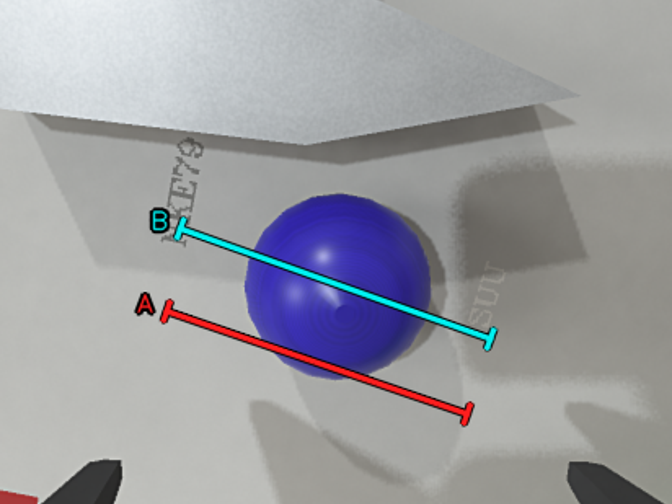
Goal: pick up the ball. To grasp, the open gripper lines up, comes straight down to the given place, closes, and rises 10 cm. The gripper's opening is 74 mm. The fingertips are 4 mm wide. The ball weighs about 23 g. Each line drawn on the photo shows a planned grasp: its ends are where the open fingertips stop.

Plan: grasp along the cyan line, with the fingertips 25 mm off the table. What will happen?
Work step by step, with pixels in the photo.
Open fingertips: (180, 228) and (490, 338)
Way in: clear.
The fingers overlap it by 17 mm from their tips.
Width at the pads: 40 mm
Once gripped, the pads press on it about 10° from head-on.
Weight: about 23 g
Center of mass: (337, 287), 1 mm horizontally from the middle of where it's gripped
The pads can hold that.
Answer: It's held firmly, and lifts cleanly.
